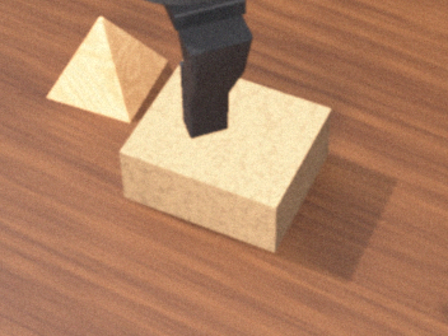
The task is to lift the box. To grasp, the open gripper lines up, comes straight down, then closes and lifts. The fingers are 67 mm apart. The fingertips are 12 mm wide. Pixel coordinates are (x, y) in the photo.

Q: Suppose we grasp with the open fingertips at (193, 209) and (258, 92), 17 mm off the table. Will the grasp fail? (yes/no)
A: no
